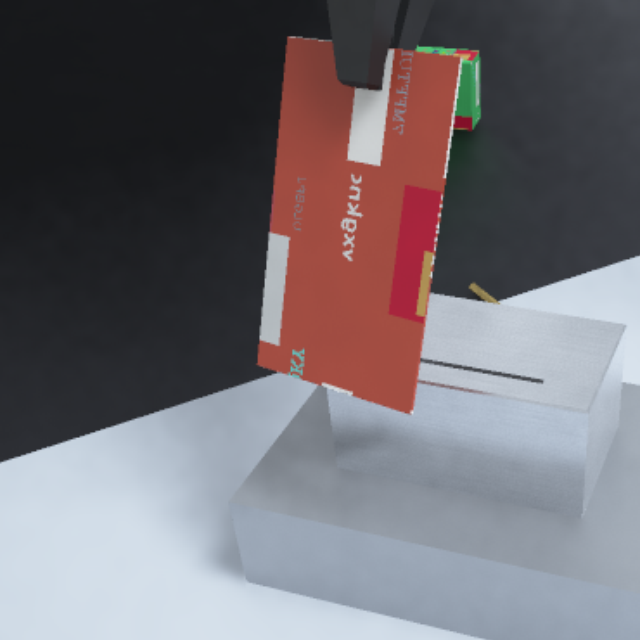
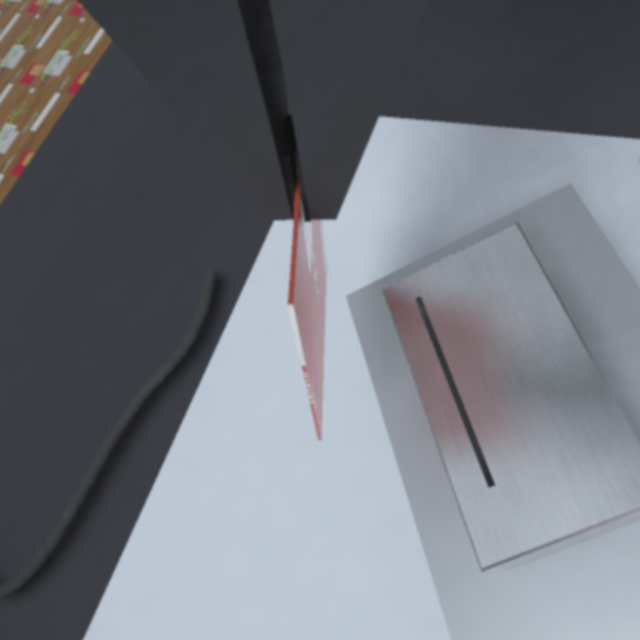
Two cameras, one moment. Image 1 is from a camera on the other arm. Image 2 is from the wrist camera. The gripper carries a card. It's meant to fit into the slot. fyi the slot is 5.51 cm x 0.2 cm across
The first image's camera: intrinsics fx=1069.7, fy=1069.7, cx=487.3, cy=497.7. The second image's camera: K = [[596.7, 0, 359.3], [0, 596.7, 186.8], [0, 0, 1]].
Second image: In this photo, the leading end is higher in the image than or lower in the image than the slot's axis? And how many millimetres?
higher, 12.3 mm

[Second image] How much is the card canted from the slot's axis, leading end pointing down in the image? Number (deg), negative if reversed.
5

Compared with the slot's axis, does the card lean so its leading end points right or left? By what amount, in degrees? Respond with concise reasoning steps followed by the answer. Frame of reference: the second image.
Leading end at (323, 346)
50 mm back along its center line: (312, 264)
If it were straight, that would be at (224, 289)
The difference has a component of 76.7 px right
At about 3.74 px/mm, that's 76.7 / 3.74 = 20.5 mm
Its tail end leans asin(20.5 / 50) = 24° that way, so its leading end points left
So: left, 24°

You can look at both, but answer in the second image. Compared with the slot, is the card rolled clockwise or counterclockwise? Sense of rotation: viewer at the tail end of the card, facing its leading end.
clockwise
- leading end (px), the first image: (331, 389)
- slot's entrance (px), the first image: (451, 365)
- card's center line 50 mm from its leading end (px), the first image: (353, 197)
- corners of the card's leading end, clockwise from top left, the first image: (260, 366), (263, 366), (408, 413), (406, 413)
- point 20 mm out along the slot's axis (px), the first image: (448, 305)
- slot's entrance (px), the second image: (451, 382)
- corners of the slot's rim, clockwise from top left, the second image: (415, 299), (421, 296), (495, 483), (487, 486)
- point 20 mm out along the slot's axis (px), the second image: (427, 365)
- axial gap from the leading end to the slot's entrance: 7.8 mm
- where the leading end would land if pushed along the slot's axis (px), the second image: (334, 353)
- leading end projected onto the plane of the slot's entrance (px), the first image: (334, 412)

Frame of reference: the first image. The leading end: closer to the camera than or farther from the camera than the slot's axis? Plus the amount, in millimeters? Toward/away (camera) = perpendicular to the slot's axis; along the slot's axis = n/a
closer, 18.4 mm

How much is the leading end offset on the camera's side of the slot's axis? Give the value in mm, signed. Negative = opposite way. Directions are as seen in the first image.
18.4
